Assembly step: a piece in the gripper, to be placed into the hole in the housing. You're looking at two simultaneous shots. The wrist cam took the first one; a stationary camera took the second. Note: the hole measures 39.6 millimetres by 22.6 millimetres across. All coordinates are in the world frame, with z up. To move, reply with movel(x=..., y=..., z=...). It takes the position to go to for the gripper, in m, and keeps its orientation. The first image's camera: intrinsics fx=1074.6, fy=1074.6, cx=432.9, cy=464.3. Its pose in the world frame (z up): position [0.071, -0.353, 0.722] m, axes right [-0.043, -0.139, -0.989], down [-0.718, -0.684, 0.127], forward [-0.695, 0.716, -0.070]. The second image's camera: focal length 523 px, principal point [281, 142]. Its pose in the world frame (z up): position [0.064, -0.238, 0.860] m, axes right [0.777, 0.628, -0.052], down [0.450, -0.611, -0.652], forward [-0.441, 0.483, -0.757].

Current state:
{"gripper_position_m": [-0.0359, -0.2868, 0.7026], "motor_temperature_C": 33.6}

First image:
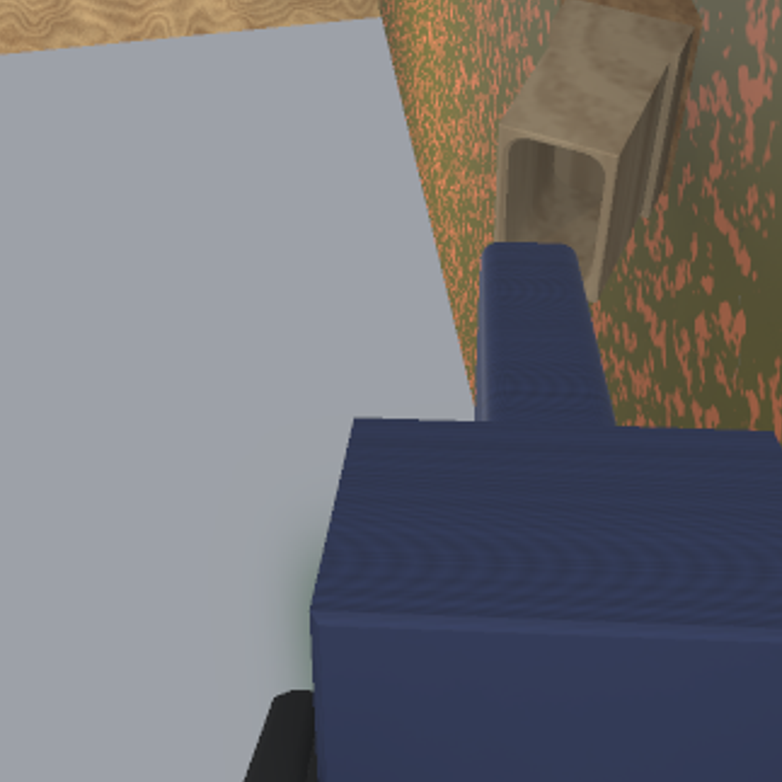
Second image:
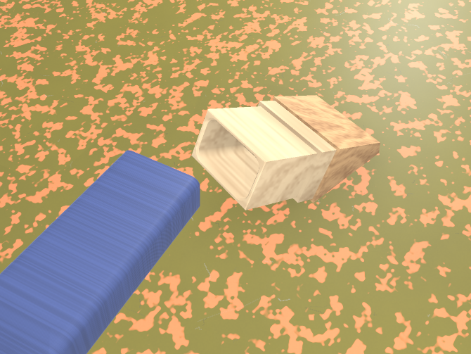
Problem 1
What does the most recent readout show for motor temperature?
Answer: 33.6 C
